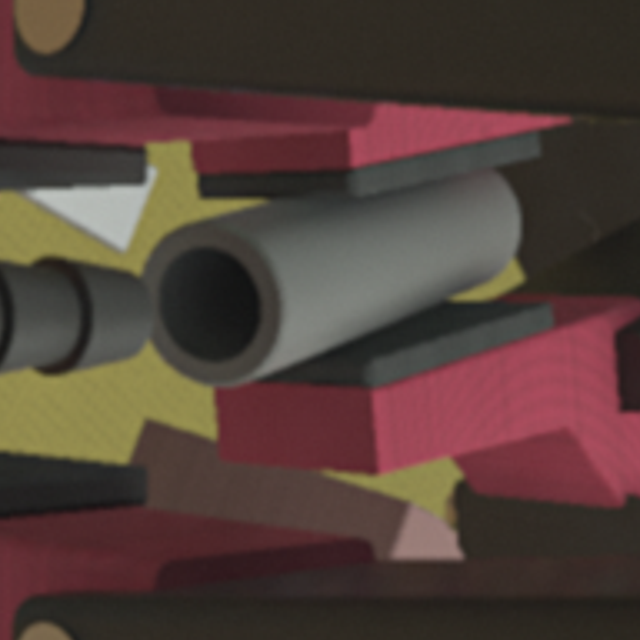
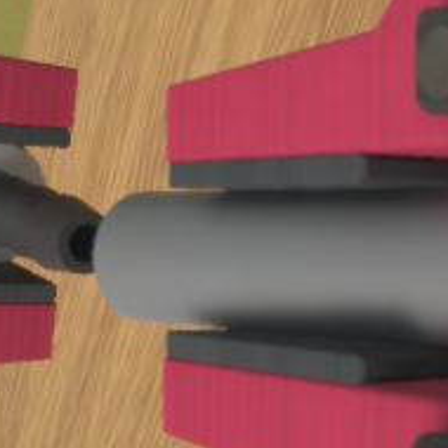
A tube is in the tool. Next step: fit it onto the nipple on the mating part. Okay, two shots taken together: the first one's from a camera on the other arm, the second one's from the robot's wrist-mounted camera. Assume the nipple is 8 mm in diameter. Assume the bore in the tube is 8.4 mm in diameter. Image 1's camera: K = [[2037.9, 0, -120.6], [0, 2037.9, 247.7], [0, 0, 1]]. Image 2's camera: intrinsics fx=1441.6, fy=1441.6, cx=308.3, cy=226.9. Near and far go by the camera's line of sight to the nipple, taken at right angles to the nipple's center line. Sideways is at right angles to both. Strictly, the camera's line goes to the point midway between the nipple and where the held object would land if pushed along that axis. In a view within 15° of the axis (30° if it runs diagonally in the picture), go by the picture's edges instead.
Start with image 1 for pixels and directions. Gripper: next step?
Tilt the tube's rear end 9 deg down in the image and 12 deg towards the camera, pivoting on its leading end. Move the tube 0.6 mm down in the image and 1.0 mm towards the camera. Then slide it straight on.
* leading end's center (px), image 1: (208, 304)
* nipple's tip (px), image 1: (120, 314)
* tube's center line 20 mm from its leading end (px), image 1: (334, 262)
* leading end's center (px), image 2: (143, 256)
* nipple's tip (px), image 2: (87, 243)
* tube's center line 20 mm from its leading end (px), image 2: (295, 261)
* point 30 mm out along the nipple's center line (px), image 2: (241, 306)
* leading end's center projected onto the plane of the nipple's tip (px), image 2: (97, 238)
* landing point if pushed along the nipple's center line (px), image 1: (109, 306)
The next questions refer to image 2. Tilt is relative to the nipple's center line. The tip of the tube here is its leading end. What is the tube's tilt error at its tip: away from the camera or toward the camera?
The tip is off by 9° toward the camera.
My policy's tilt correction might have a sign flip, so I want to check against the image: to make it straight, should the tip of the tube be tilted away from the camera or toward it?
The tip should be tilted away from the camera.
